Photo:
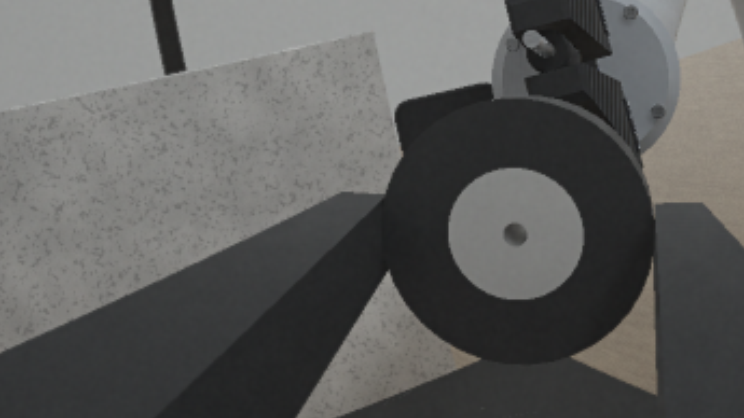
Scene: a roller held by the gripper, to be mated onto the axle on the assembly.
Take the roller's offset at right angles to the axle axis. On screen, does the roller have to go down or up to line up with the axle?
Up

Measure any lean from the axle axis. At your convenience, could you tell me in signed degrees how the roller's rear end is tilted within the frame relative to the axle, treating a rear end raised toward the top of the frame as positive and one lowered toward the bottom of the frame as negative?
-3°

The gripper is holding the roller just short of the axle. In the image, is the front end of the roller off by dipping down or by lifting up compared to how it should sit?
up

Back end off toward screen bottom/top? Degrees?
Toward screen bottom, 3°
